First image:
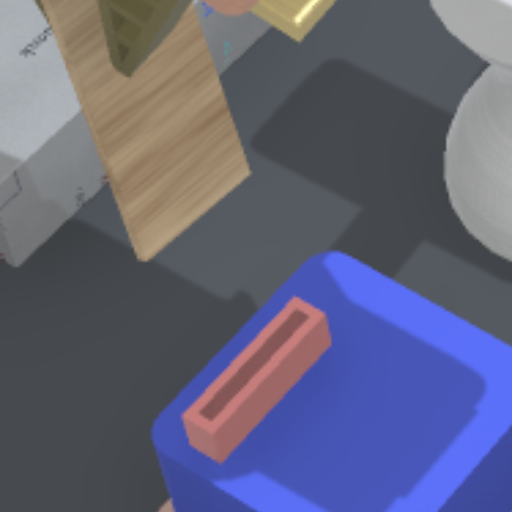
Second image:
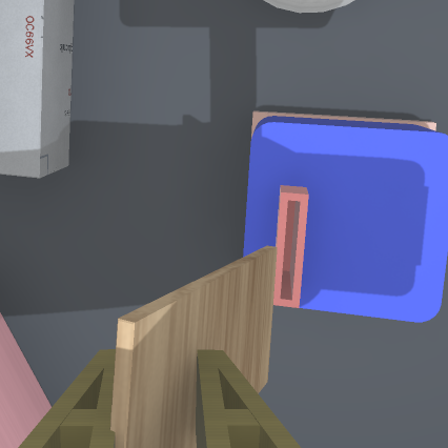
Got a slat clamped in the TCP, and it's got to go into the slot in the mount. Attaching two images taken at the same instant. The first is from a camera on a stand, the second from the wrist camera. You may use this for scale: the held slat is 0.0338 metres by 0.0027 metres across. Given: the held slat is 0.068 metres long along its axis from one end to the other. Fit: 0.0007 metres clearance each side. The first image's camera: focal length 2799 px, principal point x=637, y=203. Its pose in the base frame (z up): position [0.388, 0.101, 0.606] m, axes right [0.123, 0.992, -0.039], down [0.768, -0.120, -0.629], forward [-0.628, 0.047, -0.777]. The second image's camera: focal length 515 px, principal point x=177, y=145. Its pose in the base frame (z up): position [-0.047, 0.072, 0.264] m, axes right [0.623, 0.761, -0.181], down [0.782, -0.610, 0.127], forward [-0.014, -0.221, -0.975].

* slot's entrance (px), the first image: x=254, y=364
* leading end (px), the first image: x=195, y=216
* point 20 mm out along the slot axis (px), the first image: x=241, y=311
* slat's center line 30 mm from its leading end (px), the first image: x=154, y=101
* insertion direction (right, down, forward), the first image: [0.04, 0.63, 0.78]
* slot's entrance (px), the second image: x=290, y=250
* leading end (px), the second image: x=267, y=313
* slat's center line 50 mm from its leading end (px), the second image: x=178, y=392
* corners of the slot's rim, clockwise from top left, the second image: x=287, y=200, x=300, y=201, x=292, y=300, x=280, y=298
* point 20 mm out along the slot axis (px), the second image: x=292, y=272
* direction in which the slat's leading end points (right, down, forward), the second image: [0.45, 0.03, 0.89]
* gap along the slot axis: 49.3 mm
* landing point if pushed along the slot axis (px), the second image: x=269, y=249
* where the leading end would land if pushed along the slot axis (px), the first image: x=230, y=351

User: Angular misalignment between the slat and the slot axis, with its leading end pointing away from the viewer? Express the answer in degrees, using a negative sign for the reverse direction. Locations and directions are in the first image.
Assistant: -18.0

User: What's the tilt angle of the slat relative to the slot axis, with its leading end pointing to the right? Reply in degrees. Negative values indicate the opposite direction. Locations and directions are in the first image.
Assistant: 4.4

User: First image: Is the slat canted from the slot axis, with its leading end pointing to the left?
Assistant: no

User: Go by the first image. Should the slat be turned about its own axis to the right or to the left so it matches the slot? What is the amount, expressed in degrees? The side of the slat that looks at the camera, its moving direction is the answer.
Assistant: left, 1.2 degrees

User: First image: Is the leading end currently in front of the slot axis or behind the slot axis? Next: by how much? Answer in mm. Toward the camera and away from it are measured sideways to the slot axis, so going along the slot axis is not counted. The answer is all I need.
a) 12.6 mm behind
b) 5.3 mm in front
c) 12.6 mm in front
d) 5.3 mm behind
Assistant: d

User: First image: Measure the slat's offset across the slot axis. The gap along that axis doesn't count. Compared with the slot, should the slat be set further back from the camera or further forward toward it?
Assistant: Further forward

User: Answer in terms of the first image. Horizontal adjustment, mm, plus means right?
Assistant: 4.6 mm

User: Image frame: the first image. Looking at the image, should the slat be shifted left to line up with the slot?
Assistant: No

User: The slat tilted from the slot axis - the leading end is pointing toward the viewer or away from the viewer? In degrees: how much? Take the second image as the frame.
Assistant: away, 9.6 degrees

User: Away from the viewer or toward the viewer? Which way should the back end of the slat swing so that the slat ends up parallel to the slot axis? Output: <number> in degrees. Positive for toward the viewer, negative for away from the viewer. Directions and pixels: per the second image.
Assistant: -9.6
